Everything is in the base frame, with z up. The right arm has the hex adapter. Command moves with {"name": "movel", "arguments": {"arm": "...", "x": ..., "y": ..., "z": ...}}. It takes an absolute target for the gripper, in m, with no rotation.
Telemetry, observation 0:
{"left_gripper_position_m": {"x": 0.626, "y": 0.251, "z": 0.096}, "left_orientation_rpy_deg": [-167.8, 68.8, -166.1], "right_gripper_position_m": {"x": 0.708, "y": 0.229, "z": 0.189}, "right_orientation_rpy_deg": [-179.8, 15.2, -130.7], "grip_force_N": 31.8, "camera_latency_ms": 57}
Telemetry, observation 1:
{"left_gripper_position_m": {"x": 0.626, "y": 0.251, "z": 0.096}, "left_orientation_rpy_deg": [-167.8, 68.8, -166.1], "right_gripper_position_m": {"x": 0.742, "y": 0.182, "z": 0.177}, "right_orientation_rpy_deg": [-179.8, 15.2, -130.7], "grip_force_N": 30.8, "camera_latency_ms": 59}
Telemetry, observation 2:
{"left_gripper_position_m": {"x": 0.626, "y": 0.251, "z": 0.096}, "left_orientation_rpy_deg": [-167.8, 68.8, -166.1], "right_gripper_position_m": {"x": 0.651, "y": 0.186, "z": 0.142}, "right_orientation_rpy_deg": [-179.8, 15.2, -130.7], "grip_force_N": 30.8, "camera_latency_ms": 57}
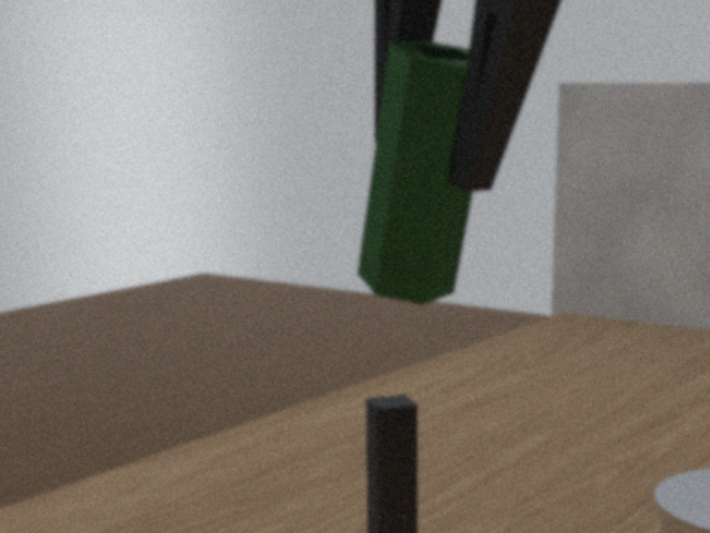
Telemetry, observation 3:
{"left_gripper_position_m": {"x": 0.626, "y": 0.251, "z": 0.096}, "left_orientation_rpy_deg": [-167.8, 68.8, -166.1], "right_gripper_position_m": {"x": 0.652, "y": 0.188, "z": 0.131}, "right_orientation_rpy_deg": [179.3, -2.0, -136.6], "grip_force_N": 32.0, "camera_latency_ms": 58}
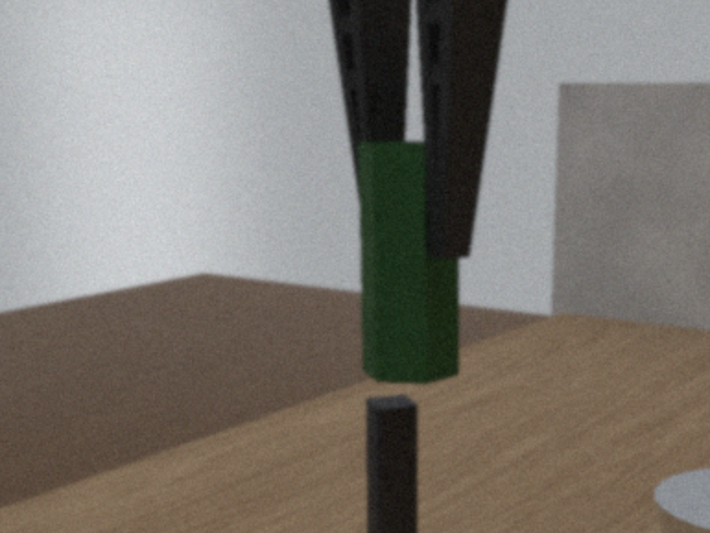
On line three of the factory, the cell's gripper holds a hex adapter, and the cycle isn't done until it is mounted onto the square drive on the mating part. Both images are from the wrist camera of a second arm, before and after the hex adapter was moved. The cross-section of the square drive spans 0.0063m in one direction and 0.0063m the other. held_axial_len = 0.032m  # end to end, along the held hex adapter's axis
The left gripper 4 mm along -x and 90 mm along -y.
{"name": "movel", "arguments": {"arm": "left", "x": 0.622, "y": 0.161, "z": 0.096}}
